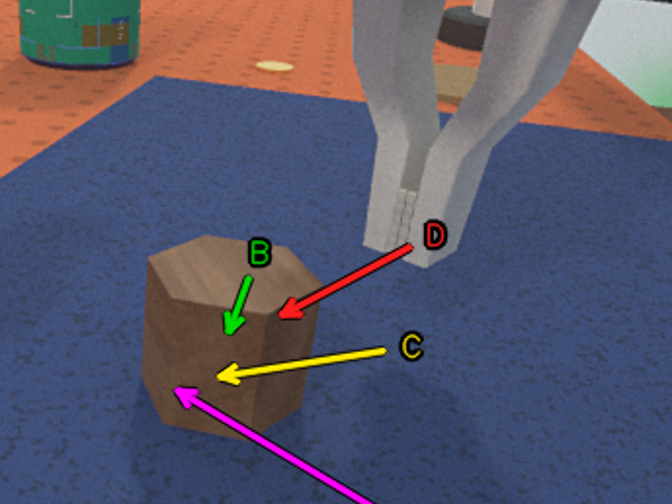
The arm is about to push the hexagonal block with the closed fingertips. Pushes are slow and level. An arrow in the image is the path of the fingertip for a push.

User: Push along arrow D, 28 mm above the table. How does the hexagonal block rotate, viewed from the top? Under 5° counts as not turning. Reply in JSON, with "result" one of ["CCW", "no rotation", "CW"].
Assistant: {"result": "CW"}
